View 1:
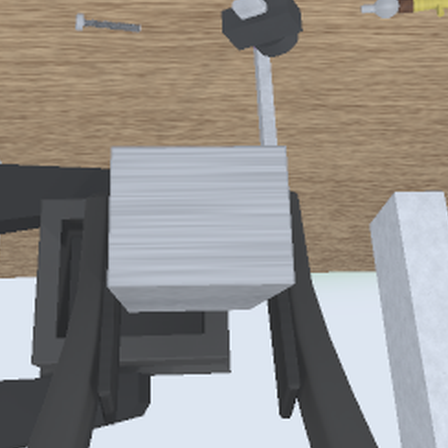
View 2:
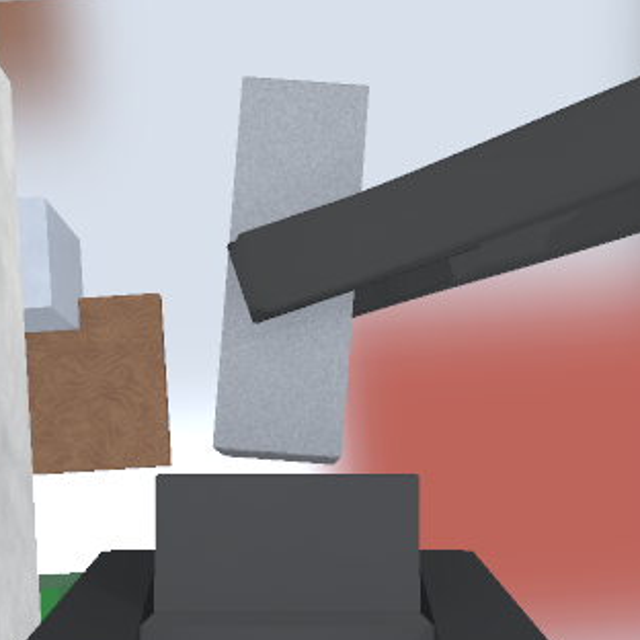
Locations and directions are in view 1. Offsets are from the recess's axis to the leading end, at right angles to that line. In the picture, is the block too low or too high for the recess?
It's too high in the picture.
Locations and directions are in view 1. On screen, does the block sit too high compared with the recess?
Yes
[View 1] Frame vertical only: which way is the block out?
Toward the top
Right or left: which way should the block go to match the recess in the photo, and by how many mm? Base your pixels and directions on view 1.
Left, 11.5 mm
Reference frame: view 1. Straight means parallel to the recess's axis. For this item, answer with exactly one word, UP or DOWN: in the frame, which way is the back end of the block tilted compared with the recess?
DOWN
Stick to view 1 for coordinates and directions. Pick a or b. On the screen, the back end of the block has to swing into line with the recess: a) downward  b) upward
b
